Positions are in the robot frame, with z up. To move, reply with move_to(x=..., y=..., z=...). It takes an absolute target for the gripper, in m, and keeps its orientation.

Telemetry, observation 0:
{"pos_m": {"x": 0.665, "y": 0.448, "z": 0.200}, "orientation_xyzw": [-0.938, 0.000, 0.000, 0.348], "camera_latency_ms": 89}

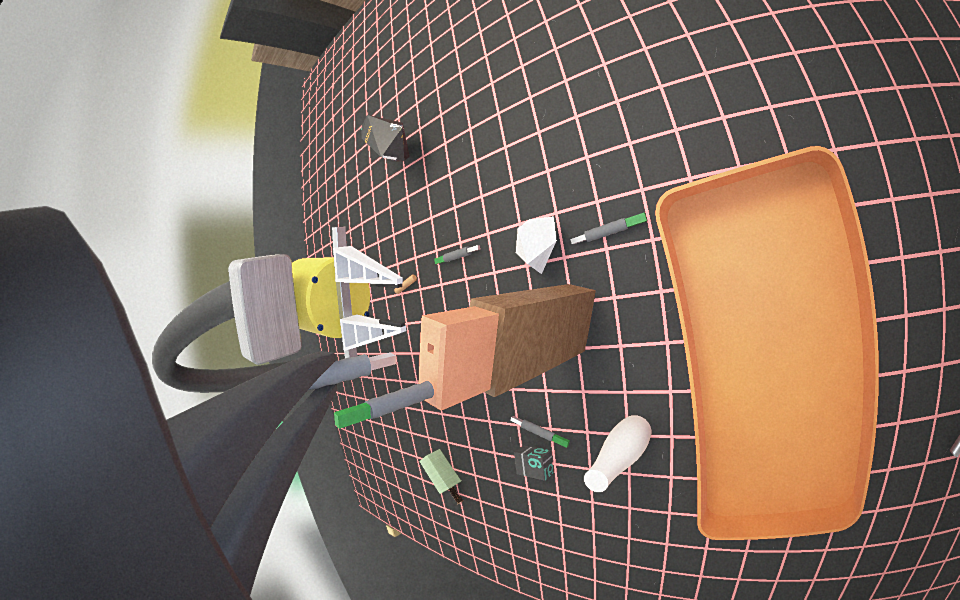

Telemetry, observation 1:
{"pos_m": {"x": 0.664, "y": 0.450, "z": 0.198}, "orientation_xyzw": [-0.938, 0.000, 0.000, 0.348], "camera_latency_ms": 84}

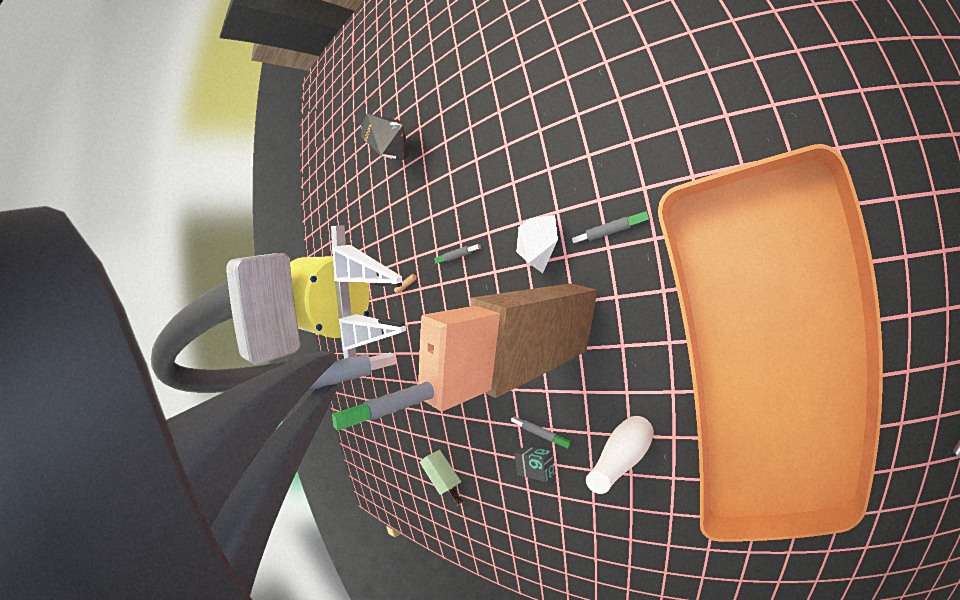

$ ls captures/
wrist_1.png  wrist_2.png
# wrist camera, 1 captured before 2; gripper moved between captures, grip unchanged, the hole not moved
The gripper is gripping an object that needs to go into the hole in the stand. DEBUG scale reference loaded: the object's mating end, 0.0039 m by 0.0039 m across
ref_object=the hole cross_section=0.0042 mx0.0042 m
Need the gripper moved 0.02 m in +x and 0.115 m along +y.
move_to(x=0.684, y=0.565, z=0.198)
